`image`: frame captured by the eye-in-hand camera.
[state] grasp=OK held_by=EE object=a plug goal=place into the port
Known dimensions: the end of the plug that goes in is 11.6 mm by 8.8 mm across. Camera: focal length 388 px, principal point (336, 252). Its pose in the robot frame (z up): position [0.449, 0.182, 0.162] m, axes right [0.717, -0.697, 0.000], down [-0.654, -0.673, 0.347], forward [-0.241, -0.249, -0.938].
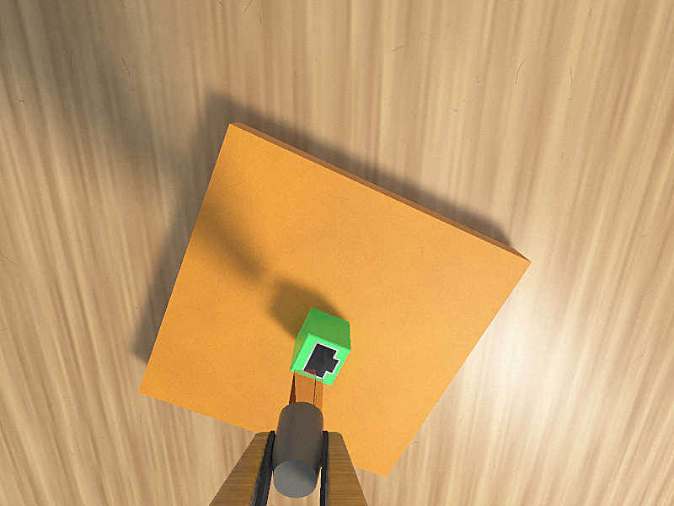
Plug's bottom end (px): (305, 384)
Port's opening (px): (319, 360)
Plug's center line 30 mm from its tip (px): (296, 468)
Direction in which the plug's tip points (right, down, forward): [0.00, -0.35, 0.94]
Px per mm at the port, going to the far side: 2.5
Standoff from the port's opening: 13.3 mm
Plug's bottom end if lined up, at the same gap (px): (318, 386)
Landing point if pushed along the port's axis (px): (308, 358)

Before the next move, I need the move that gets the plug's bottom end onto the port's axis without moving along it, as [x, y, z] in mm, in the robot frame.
[2.2, -3.2, 0.0]

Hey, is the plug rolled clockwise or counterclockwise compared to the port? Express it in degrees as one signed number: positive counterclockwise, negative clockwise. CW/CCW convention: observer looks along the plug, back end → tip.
24

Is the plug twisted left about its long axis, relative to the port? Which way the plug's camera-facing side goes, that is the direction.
Yes

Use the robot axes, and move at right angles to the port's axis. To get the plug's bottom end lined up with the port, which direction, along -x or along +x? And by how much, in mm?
+x, 2.2 mm

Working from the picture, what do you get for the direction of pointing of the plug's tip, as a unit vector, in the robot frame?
[0.00, 0.00, -1.00]

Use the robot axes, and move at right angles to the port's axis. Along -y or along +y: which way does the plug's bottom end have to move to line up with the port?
-y

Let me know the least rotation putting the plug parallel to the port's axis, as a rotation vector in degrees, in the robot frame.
[0, 0, 0]

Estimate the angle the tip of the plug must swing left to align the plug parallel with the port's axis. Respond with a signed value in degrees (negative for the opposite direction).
0

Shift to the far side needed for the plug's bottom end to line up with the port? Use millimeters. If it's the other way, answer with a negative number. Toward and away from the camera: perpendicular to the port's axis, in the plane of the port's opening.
0.4

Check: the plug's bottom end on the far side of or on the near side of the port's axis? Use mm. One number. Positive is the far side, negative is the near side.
-0.4
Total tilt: 0 degrees
